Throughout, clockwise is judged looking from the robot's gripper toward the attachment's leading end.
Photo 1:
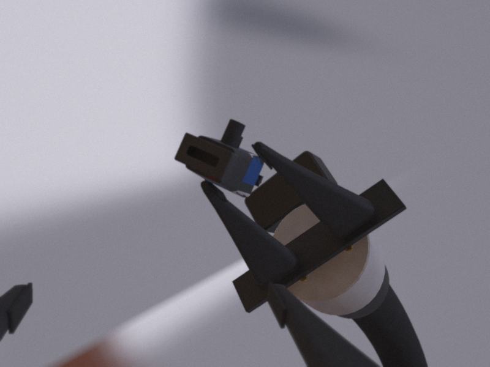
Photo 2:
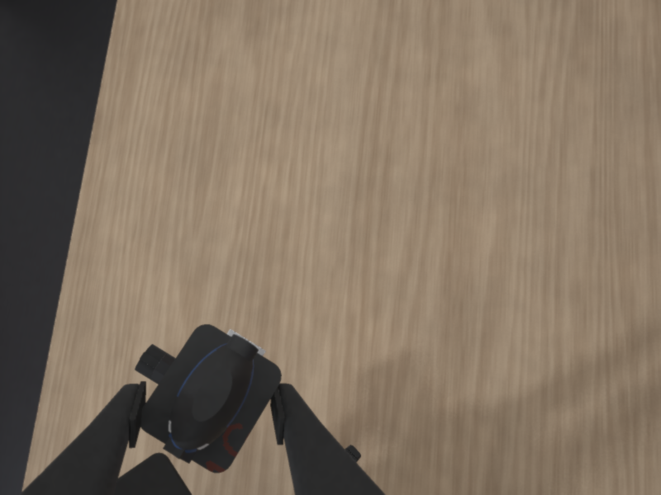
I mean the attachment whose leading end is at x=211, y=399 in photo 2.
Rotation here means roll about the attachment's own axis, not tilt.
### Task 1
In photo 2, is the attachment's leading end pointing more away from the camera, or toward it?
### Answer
away
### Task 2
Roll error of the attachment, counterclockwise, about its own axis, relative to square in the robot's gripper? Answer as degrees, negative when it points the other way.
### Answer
-31
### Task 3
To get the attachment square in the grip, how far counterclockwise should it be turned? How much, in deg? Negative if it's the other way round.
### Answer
31
